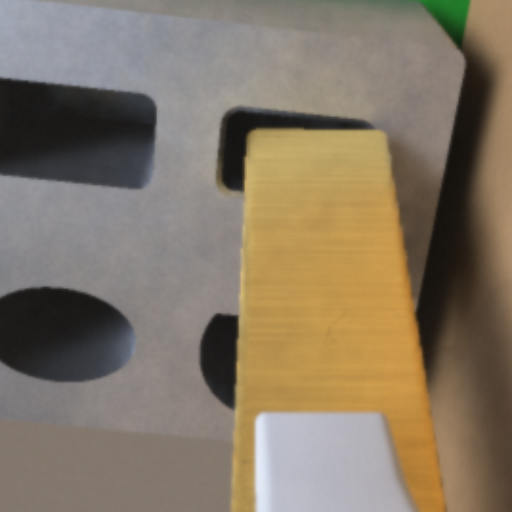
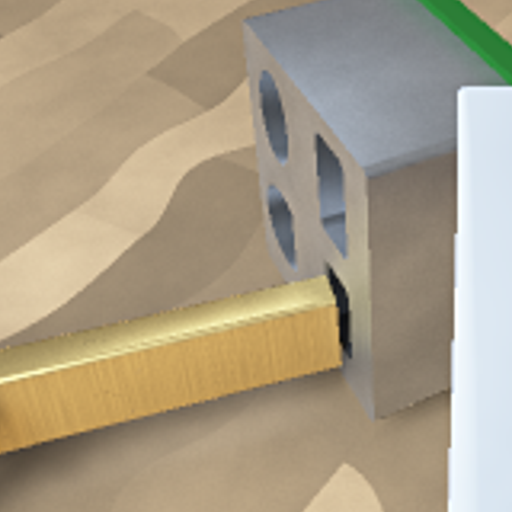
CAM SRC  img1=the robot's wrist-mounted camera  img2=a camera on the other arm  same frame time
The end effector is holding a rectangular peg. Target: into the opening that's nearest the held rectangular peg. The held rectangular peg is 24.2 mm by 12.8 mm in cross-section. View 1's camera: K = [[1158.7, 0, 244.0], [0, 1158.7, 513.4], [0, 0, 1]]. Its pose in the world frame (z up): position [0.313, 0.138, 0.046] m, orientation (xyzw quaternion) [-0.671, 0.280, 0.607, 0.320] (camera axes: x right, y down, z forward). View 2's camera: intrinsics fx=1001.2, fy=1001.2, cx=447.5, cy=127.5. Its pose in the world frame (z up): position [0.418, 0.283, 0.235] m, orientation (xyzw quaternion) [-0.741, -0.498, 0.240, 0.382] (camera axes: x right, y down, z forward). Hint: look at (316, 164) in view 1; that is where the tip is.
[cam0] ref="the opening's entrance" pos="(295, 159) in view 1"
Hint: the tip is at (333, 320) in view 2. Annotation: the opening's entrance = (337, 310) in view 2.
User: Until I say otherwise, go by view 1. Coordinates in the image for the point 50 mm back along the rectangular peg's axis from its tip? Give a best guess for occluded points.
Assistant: (324, 325)
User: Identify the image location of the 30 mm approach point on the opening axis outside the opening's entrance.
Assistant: (303, 214)
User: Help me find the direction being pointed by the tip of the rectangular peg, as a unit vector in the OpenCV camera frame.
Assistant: [0.02, -0.68, 0.73]
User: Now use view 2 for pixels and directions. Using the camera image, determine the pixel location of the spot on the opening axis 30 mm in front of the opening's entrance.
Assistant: (233, 350)
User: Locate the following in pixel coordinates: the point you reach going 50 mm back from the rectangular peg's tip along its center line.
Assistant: (147, 365)
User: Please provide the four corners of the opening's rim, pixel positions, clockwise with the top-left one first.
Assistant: (325, 260), (347, 293), (350, 358), (329, 325)
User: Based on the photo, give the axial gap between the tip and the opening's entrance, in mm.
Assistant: 1.5 mm
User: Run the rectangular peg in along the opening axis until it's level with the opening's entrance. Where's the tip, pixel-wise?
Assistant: (338, 318)
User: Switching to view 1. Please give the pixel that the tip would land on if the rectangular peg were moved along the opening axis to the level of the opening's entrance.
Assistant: (315, 162)
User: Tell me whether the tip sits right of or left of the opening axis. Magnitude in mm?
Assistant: right, 3.3 mm
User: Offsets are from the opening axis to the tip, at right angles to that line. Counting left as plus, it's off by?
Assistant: -3.3 mm
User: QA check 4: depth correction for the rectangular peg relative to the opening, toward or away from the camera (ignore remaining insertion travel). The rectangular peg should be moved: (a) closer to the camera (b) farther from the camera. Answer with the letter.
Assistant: a
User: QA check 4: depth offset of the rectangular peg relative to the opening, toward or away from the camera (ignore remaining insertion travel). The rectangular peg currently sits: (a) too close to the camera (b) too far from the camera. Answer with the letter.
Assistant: b
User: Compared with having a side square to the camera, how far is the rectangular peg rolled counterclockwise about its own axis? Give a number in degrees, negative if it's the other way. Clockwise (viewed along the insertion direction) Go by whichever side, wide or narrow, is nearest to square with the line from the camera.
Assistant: -5
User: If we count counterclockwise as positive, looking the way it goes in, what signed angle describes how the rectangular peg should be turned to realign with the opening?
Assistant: -6°
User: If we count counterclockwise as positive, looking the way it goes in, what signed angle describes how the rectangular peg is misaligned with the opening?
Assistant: 6°
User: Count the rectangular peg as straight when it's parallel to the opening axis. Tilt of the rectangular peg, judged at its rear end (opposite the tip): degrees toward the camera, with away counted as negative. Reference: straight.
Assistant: -10°
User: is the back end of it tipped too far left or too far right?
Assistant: left
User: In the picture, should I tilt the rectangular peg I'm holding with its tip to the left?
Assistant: Yes
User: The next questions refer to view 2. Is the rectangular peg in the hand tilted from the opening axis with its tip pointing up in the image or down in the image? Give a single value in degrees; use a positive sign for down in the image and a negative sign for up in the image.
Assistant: 8
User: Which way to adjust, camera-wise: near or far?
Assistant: Near.
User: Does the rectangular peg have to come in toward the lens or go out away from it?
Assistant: in
